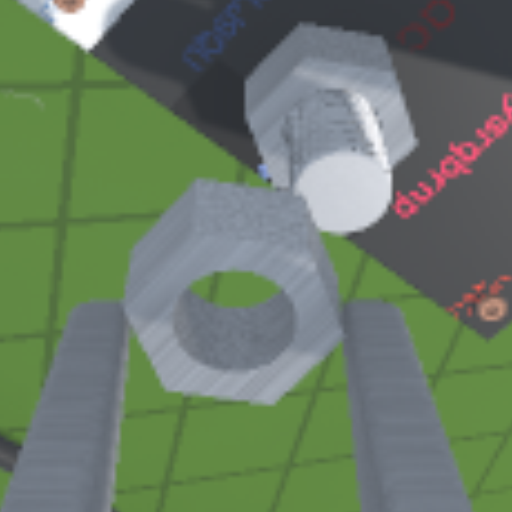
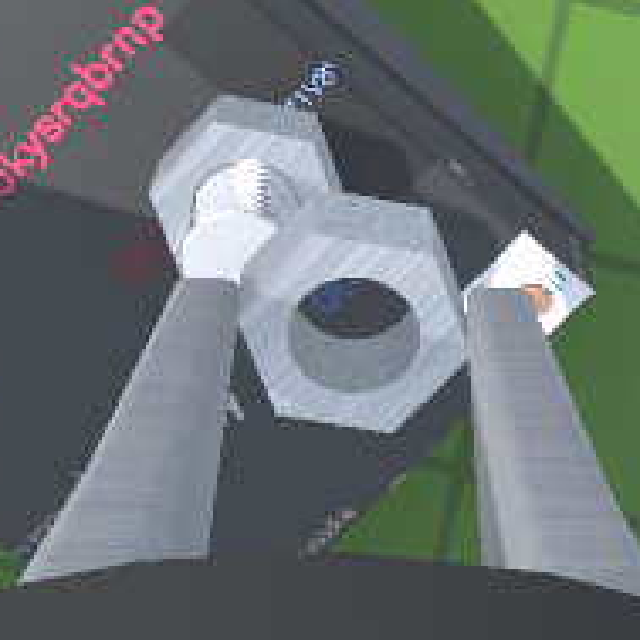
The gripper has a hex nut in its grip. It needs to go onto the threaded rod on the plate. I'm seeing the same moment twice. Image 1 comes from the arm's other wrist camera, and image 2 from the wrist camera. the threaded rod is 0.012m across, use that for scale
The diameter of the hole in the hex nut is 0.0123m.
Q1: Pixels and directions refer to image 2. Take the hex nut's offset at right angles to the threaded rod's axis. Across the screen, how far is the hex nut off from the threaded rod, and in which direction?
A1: 12 mm to the right

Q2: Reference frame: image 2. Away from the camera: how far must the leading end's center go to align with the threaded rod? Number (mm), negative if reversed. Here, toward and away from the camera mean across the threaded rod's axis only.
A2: 3

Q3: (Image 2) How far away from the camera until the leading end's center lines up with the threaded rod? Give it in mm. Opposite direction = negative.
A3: 3
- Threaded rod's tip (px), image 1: (342, 194)
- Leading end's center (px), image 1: (235, 260)
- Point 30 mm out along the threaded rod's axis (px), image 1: (373, 389)
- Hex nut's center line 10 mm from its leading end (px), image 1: (234, 320)
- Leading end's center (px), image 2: (354, 284)
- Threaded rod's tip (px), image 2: (237, 262)
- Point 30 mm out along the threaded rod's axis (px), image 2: (210, 404)
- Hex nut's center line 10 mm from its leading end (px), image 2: (353, 335)
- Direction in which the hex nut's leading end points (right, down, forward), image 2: [-0.01, -0.36, 0.93]
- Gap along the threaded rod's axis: 9 mm
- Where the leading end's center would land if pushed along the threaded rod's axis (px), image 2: (355, 246)
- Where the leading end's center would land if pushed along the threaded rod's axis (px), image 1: (235, 210)
